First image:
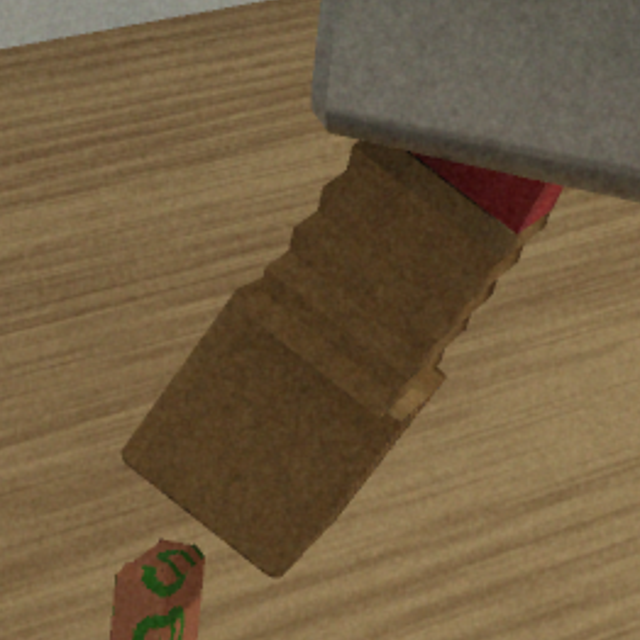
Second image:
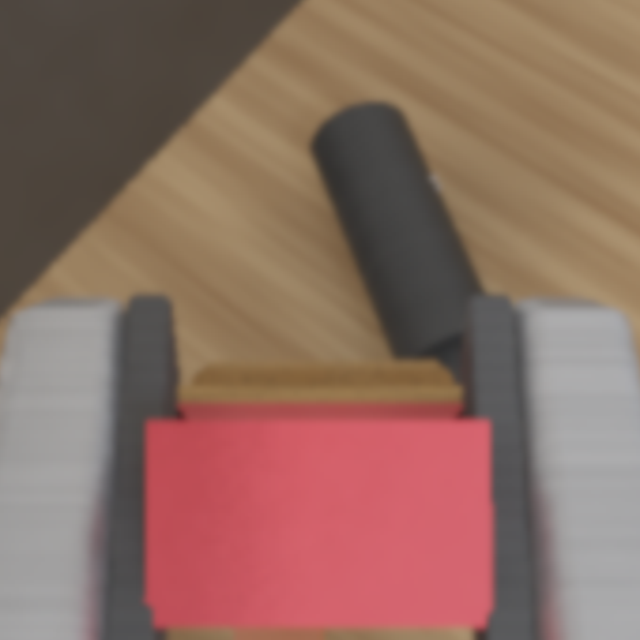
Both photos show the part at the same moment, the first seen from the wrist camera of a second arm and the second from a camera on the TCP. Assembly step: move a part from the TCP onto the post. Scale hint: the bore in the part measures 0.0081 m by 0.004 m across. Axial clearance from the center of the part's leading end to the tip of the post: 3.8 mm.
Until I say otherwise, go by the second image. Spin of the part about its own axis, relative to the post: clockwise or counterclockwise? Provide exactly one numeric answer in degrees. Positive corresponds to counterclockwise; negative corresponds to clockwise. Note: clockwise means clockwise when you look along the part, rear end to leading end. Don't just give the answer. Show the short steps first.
Across its leading end, its midline runs from x=204, y=451 to x=443, y=451
Matched to the post, that would run from x=204, y=449 to x=443, y=454
So it's rolled about 1° counterclockwise
=> +1
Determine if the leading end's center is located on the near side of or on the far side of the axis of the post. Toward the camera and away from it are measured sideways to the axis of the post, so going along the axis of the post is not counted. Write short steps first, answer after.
The second image: leading end at x=324, y=451, post at x=270, y=434
The first image: leading end at x=232, y=490, post at x=162, y=553
Let g be the gap along the axis, d the offset away from the second image's camera, and s the offset to the right in the second image
s ≈ 3.8 mm
In the second image it looks -1.3 mm out along the axis: 0.43 g + 0.9 d - 0.03 s = -1.3
In the first image it looks 4.5 mm out along the axis: 0.96 g + 0.07 d + 0.27 s = 4.5
Solving: g = 3.8 mm, d = -3.2 mm
=> near side
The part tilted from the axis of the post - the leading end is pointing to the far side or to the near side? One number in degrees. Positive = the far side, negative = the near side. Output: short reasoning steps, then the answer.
Leading end at x=324, y=451
30 mm back along its center line: x=320, y=499
If it were straight, that would be at x=325, y=224
The difference has a component of 240.9 px to the near side
At about 16.1 px/mm, that's 240.9 / 16.1 = 15.0 mm
Its rear end leans asin(15.0 / 30) = 30° that way, so its leading end points to the far side
=> +30
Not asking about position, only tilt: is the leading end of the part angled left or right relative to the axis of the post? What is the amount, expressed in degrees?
right, 1°
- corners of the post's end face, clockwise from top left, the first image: x=124, y=562, x=159, y=537, x=199, y=544, x=165, y=570
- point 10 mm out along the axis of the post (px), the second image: x=267, y=369
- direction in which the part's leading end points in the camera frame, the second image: [0.01, 0.15, 0.99]
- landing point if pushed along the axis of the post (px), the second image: x=324, y=475
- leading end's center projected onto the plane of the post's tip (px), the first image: x=226, y=547
